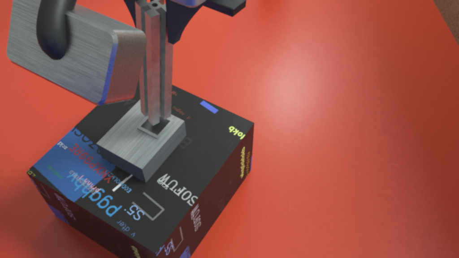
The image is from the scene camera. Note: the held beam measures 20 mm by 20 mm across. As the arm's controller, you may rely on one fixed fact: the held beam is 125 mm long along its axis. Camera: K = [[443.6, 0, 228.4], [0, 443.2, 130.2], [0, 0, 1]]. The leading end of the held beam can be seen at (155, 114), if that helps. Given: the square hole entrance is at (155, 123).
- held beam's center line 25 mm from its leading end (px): (155, 96)
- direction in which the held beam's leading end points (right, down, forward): [-0.12, 0.59, 0.80]
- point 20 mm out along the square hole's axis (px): (152, 109)
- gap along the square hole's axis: 13.8 mm
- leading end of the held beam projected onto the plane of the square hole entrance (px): (157, 123)
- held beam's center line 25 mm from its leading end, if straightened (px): (152, 95)
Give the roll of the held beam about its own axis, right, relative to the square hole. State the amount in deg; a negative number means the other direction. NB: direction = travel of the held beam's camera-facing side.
-19
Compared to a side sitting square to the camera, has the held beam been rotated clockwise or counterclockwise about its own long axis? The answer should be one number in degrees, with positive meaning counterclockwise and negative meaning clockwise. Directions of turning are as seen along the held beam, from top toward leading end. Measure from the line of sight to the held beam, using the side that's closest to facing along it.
33
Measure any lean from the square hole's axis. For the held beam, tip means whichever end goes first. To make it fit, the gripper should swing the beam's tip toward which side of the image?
Right
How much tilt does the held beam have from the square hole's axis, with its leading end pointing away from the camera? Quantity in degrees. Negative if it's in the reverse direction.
3
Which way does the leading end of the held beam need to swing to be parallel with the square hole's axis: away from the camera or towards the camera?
towards
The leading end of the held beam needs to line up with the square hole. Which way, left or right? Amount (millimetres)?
2.2 mm left
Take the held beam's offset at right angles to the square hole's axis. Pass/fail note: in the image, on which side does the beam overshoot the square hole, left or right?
Right
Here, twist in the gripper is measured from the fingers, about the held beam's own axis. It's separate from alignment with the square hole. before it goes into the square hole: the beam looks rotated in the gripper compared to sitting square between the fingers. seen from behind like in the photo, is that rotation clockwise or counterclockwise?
clockwise
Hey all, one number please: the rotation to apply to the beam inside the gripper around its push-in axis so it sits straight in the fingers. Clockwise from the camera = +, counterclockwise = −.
-19°
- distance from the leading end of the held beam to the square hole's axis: 2.2 mm
